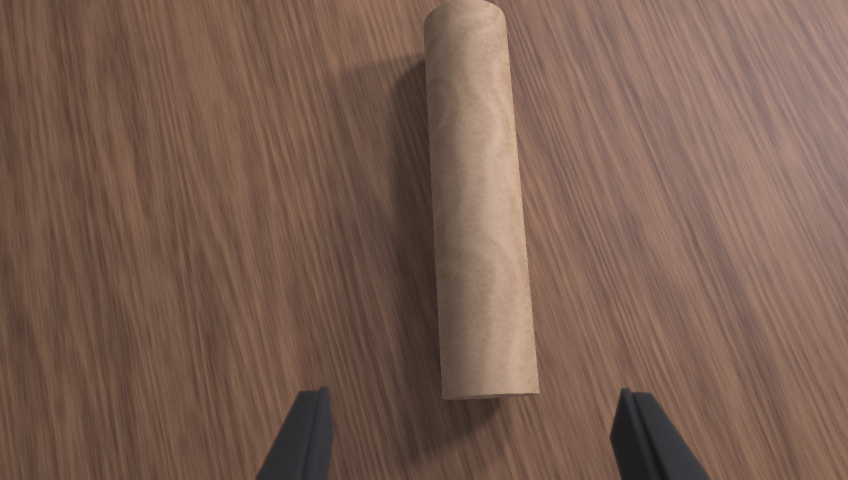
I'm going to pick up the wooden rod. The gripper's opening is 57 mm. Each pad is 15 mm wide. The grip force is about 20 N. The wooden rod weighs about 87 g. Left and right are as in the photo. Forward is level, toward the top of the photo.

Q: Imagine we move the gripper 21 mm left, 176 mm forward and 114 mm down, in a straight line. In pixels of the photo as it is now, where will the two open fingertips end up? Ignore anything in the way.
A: (333, 4) and (462, 5)

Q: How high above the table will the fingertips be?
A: 9 mm

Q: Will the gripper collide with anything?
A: Yes
